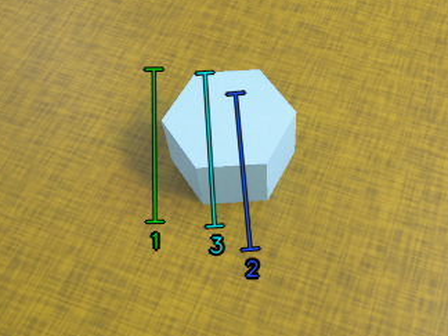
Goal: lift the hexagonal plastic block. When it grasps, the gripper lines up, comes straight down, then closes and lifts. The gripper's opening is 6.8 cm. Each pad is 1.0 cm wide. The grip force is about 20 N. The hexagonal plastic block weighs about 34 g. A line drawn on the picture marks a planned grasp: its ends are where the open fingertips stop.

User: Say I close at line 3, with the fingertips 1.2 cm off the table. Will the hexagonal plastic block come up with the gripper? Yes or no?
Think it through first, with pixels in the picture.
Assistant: Open fingertips: (204, 72) and (214, 226)
Way in: clear.
The fingers overlap it by 1.4 cm from their tips.
Width at the pads: 4.0 cm
Once gripped, the pads press on it head-on.
Weight: about 34 g
Center of mass: (231, 136), 0.9 cm horizontally from the middle of where it's gripped
The pads can hold that.
Answer: Yes
